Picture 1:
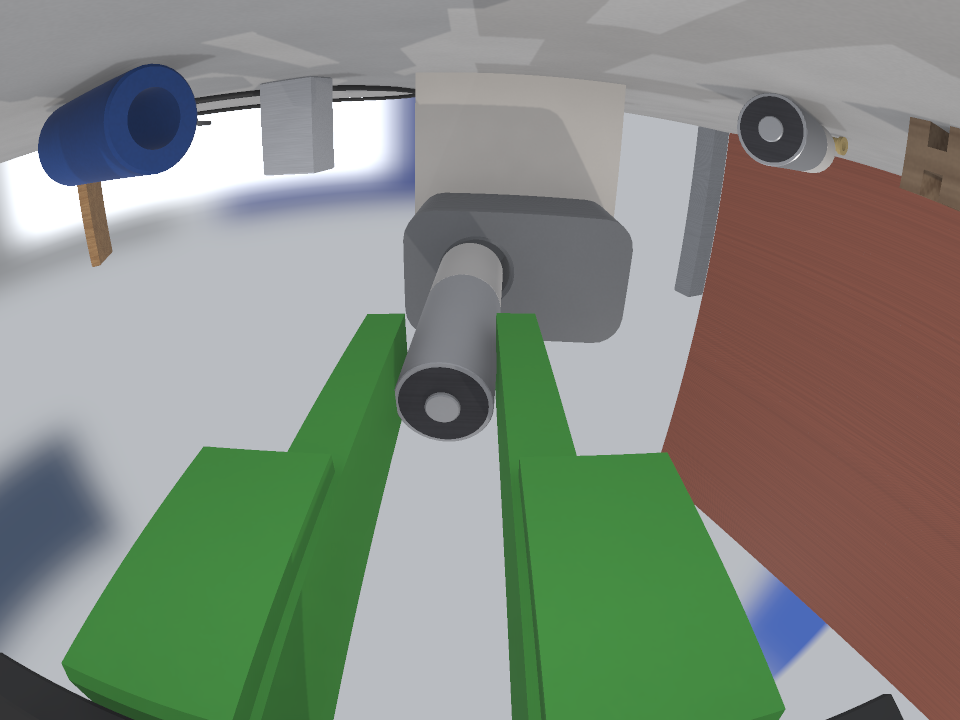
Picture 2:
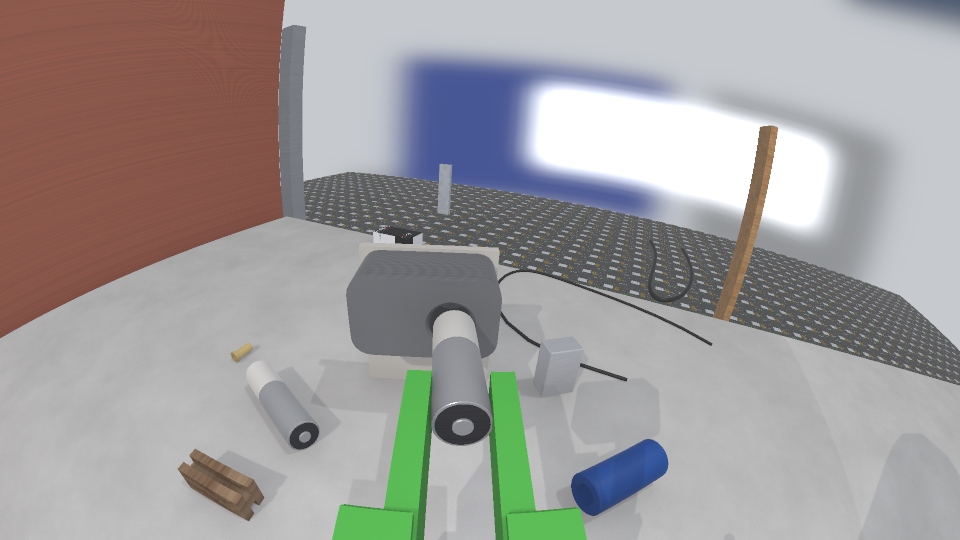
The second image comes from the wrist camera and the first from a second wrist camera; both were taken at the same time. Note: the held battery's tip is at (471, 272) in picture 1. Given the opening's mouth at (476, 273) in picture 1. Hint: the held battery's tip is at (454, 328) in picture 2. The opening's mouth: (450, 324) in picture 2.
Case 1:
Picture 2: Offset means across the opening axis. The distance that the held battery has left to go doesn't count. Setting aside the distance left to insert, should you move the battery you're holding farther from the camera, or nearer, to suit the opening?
Nearer
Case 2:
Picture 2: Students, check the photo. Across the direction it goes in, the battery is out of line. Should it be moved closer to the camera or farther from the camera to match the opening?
Closer
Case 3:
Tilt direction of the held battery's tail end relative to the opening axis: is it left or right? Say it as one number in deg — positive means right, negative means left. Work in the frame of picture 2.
+2.2
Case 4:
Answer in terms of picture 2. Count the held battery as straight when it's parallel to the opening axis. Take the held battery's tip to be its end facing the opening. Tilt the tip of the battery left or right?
Right
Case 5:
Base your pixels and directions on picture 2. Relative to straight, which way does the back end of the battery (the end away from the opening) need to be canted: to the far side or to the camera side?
Far side
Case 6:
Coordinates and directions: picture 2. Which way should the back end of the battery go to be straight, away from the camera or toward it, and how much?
Away from the camera, 4.4 degrees.
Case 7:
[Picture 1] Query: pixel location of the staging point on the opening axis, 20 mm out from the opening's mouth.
(473, 294)
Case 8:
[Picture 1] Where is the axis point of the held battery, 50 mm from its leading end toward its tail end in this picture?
(453, 353)
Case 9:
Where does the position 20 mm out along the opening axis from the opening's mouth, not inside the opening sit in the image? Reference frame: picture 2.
(450, 347)
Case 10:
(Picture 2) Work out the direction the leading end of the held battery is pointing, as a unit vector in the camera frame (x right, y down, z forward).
[-0.10, -0.34, 0.93]
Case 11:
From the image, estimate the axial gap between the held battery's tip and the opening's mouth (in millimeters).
2.2 mm
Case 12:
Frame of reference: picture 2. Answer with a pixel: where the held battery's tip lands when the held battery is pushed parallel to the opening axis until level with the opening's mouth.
(454, 326)
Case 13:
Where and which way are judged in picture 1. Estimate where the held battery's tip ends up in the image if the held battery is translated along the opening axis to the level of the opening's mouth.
(471, 270)
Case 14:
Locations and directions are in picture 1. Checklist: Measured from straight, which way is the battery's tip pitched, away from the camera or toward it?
The tip is pitched 4.6° toward the camera.
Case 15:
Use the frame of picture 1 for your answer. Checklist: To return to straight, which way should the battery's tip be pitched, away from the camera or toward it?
The tip should be pitched 4.6° away from the camera.
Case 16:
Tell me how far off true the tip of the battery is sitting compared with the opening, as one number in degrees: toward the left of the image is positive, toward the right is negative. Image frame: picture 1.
-1.6°
